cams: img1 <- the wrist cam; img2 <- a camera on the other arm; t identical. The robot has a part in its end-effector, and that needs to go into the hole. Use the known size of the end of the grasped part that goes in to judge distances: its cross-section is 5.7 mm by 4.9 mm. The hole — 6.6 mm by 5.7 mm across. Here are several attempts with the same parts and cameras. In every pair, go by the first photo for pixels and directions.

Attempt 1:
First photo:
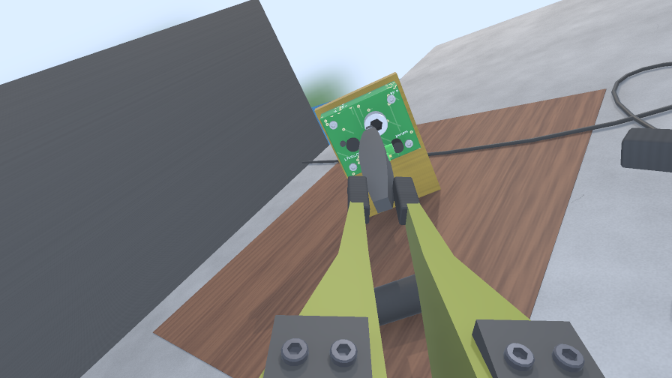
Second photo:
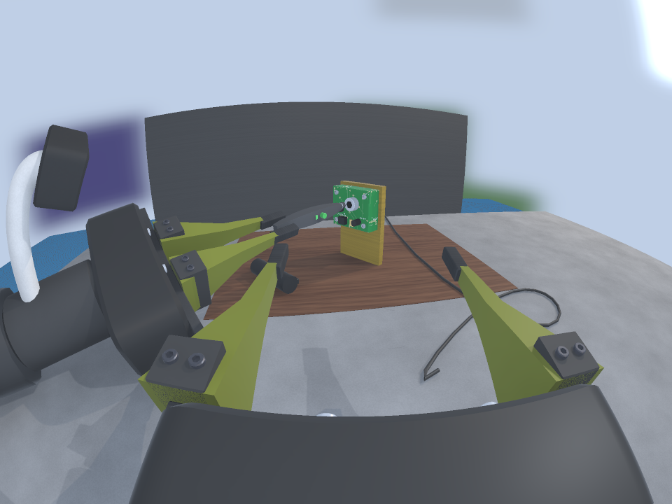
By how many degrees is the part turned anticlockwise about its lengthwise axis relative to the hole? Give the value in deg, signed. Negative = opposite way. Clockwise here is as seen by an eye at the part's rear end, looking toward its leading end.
-2

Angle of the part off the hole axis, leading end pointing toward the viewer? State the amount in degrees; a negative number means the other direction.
+6

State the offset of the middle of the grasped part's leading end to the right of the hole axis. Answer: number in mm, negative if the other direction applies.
-4
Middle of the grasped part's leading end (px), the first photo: (370, 129)
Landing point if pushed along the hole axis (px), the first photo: (369, 128)

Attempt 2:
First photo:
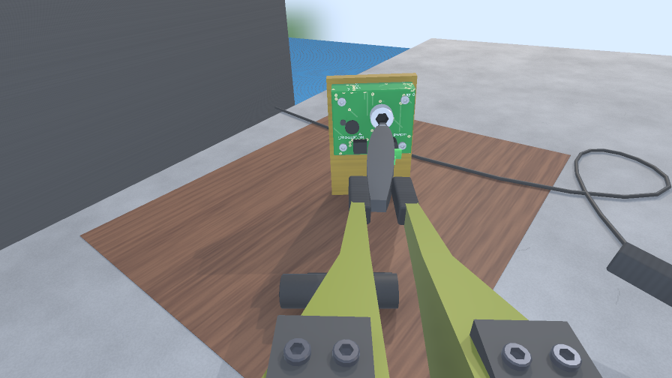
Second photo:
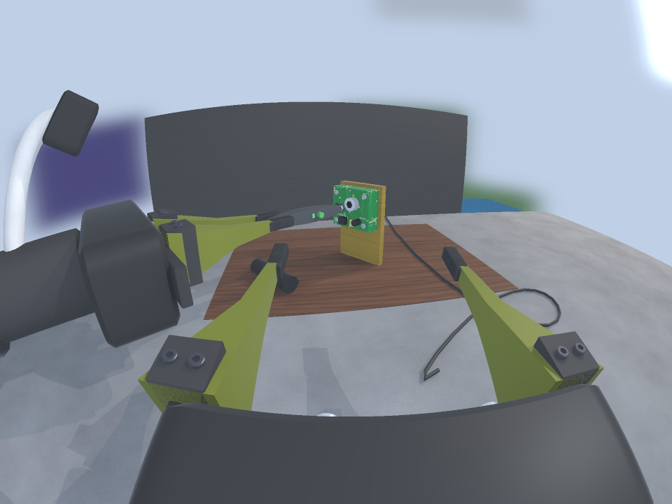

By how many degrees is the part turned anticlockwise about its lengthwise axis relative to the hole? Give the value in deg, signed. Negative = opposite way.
0

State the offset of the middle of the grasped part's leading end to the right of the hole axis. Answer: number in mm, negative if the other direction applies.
-1
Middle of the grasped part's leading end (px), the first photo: (382, 126)
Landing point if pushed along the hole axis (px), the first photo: (381, 121)

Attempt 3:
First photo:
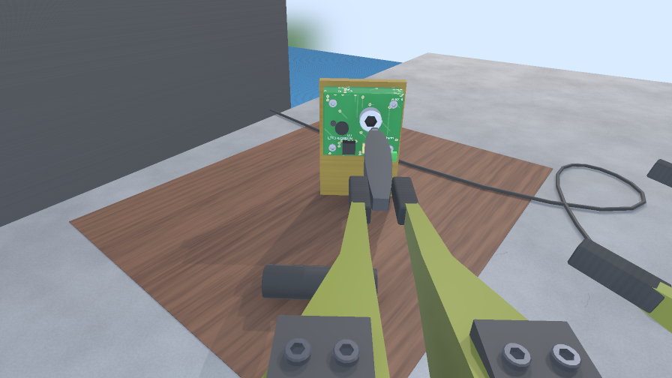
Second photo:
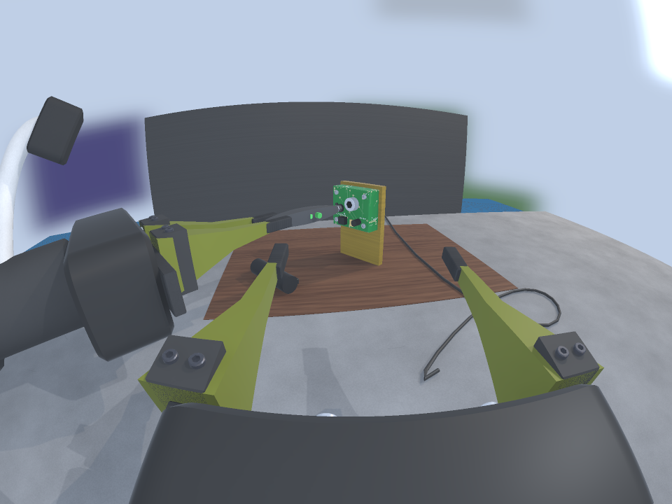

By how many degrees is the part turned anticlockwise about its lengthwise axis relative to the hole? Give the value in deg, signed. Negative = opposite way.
+1

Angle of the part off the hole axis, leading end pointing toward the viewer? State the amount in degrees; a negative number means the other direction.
-1

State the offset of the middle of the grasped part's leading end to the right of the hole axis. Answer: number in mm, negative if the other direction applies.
+1
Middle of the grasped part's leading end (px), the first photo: (374, 131)
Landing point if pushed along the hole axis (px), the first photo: (372, 122)

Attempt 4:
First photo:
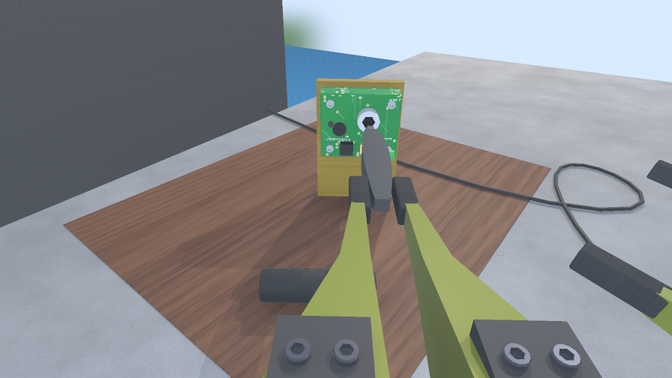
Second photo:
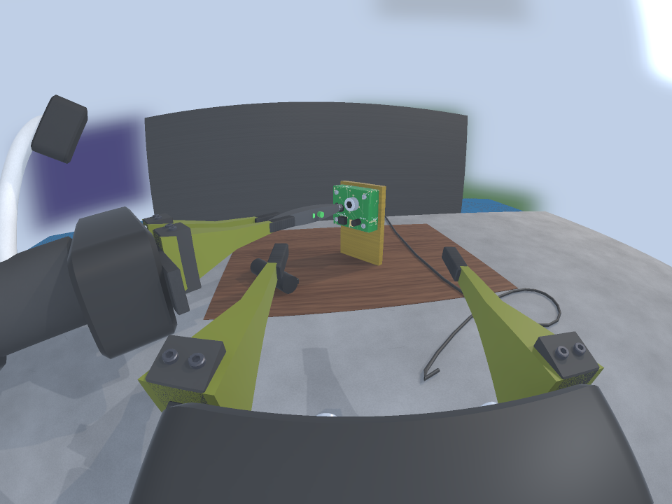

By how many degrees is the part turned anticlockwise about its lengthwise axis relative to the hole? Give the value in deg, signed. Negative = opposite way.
0

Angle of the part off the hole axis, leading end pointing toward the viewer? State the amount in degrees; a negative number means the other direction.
0

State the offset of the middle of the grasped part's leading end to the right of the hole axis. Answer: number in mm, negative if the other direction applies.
0
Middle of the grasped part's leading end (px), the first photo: (369, 129)
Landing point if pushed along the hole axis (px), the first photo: (368, 122)

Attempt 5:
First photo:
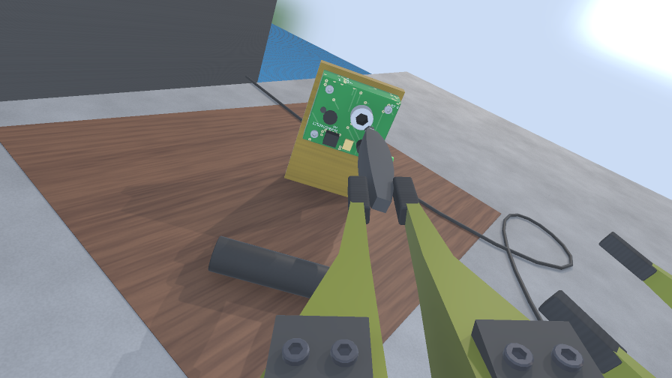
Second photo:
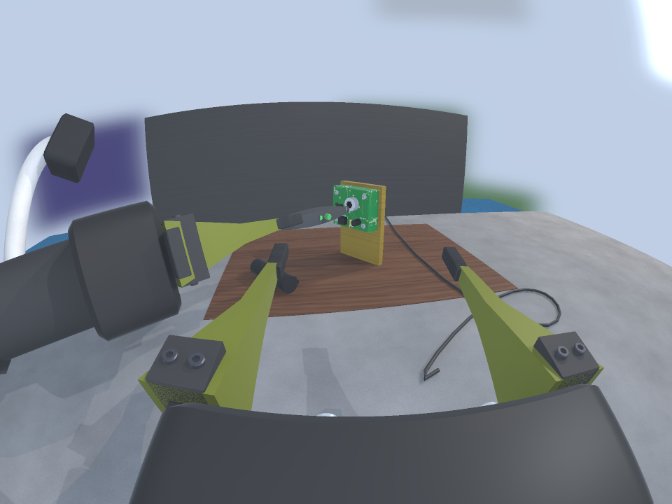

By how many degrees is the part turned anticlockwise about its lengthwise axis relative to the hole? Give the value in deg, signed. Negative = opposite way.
-1

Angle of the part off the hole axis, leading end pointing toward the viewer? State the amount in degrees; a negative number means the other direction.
0

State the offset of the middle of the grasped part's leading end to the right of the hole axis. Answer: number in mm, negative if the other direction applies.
+3
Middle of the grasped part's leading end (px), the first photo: (369, 130)
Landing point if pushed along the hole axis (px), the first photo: (368, 125)
